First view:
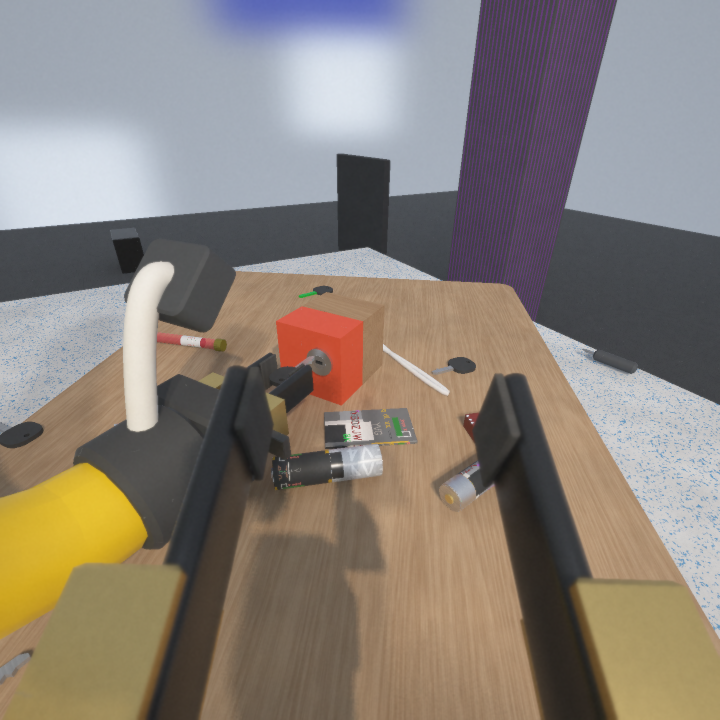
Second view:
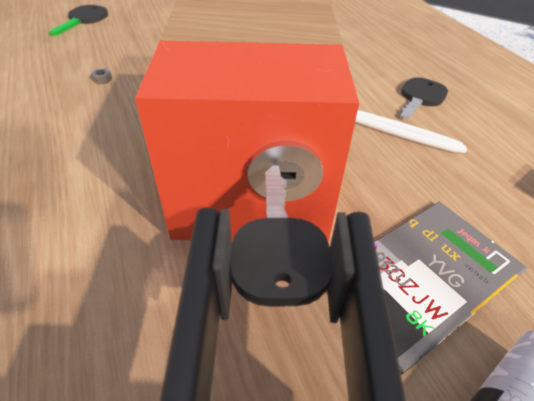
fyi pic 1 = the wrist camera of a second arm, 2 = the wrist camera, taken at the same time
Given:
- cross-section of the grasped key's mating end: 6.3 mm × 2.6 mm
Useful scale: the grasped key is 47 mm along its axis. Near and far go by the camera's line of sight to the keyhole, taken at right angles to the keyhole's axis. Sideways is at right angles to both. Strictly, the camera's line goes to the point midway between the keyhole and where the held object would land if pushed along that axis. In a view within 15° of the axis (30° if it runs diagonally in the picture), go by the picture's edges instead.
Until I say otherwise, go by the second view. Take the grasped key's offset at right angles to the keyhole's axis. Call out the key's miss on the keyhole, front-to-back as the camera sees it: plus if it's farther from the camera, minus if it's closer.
-4.8 mm
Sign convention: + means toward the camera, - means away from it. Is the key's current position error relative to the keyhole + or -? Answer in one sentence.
The error is +.
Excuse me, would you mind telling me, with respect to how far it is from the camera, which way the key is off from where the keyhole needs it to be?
Too near the camera
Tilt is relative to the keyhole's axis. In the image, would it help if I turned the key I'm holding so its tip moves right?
Yes
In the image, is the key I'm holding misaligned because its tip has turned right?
No
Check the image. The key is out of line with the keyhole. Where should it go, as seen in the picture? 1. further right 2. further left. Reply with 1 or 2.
1
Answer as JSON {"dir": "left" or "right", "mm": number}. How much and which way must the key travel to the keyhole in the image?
{"dir": "right", "mm": 3.1}
